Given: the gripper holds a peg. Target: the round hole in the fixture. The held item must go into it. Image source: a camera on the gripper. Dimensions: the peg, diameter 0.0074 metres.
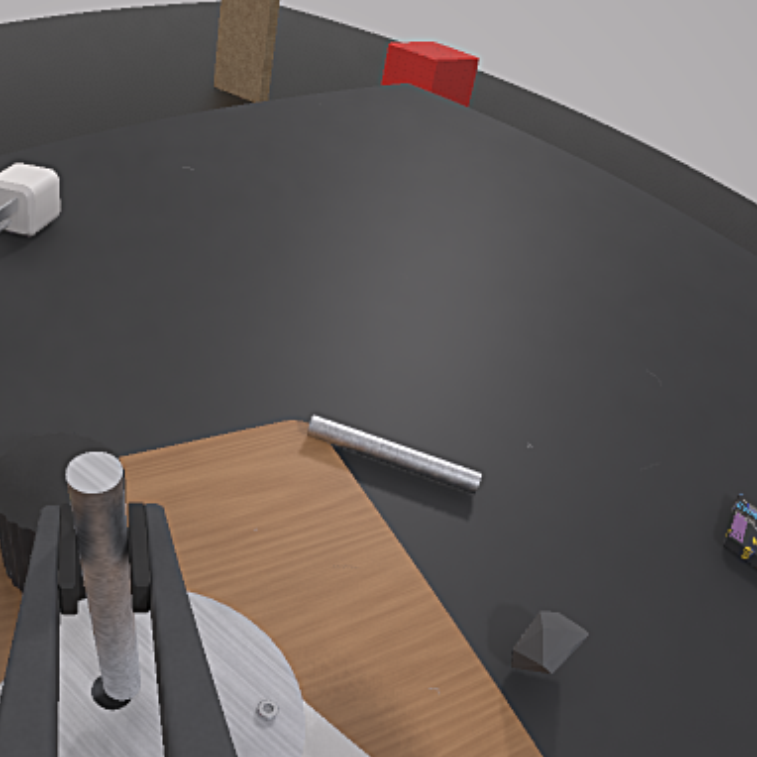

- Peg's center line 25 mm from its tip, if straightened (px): [121, 616]
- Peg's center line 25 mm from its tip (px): [112, 617]
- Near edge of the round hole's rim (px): [112, 710]
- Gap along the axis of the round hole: 7.1 mm
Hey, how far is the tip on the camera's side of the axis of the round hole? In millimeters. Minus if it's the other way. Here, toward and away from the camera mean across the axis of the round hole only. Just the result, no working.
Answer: 1.8
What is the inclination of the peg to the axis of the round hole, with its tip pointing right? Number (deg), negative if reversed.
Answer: 3.1
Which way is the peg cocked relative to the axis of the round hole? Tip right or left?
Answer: Right
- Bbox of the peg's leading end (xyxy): [103, 667, 141, 700]
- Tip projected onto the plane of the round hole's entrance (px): [122, 698]
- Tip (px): [122, 683]
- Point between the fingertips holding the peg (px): [102, 517]
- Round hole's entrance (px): [112, 691]
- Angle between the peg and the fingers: 83.7°
